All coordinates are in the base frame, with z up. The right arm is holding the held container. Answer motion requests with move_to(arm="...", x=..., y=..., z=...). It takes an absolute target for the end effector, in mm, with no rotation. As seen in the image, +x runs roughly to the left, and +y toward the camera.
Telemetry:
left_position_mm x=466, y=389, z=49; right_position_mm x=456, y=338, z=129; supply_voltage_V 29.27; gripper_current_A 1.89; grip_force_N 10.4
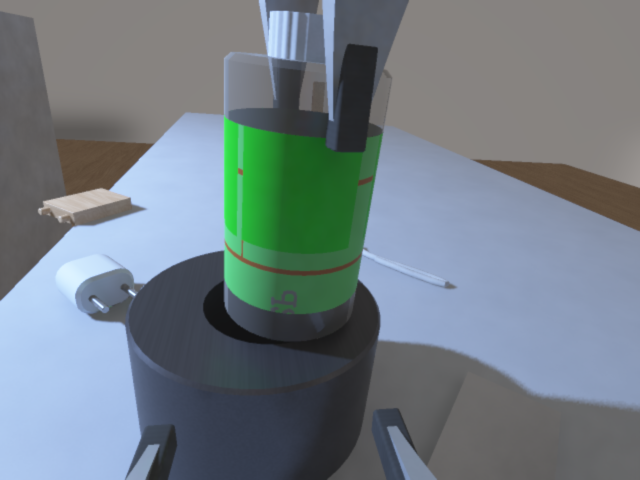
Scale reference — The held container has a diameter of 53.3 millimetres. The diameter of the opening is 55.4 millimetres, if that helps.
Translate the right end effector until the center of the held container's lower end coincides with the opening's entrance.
move_to(arm="right", x=464, y=335, z=127)
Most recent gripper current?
1.89 A
